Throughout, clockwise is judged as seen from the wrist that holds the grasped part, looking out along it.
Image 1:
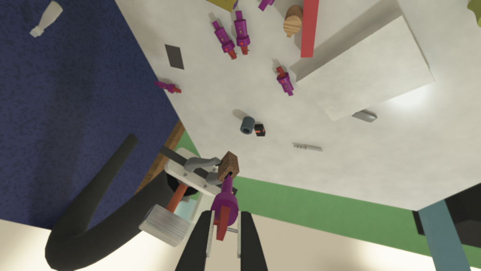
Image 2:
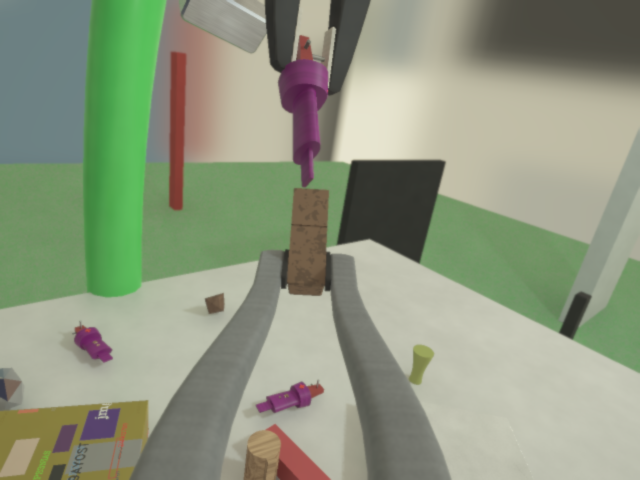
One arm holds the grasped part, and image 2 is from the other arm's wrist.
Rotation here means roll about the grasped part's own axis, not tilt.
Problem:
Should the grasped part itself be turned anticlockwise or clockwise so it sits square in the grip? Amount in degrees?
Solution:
Anticlockwise, 15.4 degrees

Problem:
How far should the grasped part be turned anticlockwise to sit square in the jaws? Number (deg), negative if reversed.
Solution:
15.4

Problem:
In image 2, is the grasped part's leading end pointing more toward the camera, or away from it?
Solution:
Toward
